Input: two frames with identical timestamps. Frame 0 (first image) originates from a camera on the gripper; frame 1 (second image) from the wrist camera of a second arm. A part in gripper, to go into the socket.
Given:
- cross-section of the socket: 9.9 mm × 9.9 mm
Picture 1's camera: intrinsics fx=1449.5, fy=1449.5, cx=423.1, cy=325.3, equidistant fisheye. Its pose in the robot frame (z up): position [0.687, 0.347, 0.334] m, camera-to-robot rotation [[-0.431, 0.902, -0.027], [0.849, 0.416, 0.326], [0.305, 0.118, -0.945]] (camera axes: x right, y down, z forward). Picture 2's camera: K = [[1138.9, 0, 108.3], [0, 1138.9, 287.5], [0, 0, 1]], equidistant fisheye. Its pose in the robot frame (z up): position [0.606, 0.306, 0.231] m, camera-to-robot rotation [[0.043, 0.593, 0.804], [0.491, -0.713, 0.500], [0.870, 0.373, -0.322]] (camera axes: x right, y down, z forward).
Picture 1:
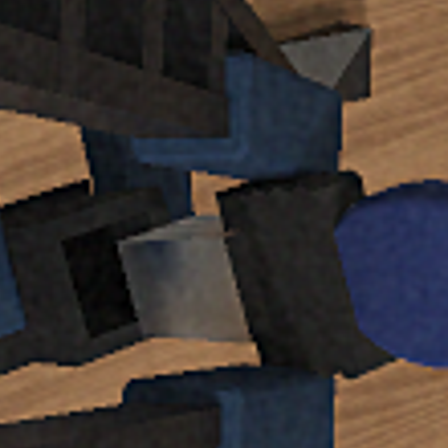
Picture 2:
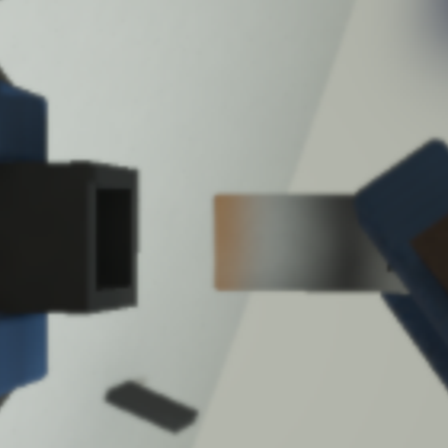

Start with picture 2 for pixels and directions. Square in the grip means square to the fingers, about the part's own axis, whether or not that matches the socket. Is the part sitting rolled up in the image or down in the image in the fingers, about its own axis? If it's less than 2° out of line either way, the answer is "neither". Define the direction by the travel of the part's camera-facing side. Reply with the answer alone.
Down
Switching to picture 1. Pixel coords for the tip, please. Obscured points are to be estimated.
(168, 274)
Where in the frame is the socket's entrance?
(119, 274)
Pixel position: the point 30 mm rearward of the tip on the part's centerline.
(363, 274)
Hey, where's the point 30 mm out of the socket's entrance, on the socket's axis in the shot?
(286, 270)
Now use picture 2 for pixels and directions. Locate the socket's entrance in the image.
(114, 237)
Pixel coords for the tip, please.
(224, 242)
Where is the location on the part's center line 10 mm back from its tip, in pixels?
(329, 242)
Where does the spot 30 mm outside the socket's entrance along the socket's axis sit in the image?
(428, 239)
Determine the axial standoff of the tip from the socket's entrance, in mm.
10.9 mm
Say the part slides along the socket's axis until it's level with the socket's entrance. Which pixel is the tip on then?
(114, 241)
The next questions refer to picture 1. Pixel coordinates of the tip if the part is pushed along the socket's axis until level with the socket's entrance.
(115, 275)
